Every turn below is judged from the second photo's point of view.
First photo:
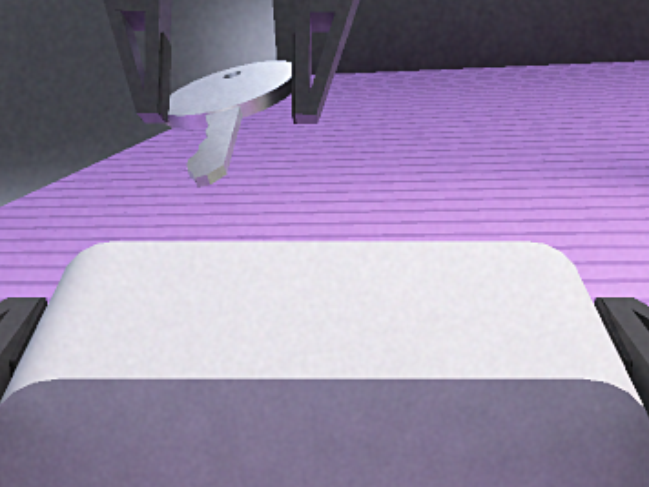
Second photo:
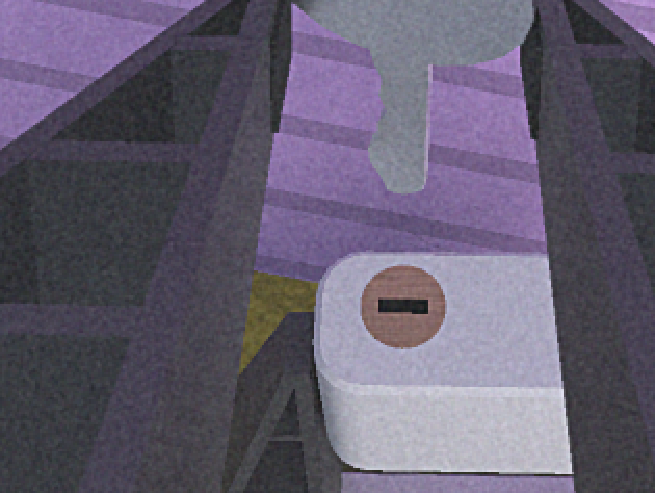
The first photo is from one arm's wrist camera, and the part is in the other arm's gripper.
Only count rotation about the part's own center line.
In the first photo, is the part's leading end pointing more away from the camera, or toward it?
toward
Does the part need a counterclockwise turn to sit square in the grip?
yes
